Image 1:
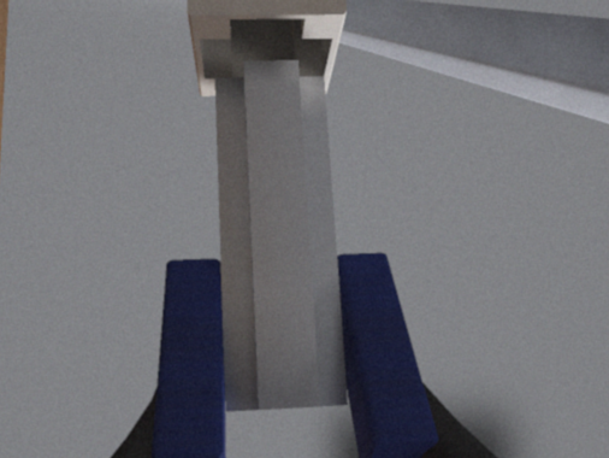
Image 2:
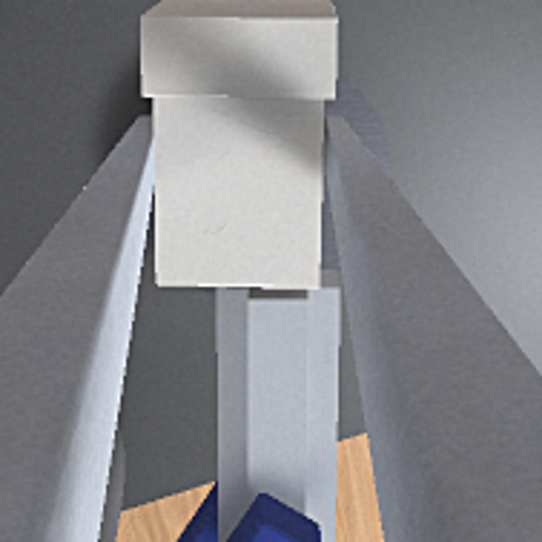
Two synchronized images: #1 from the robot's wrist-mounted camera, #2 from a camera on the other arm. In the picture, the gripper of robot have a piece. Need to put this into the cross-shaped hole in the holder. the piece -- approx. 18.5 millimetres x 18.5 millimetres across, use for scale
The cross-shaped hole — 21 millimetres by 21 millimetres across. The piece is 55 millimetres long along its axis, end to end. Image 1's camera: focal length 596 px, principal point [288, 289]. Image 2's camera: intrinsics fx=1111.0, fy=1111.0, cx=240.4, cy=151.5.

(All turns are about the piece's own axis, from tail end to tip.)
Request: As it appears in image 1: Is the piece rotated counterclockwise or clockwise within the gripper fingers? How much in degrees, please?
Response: 0°
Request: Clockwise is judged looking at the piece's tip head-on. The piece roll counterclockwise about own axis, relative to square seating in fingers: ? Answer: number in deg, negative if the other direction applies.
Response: 0
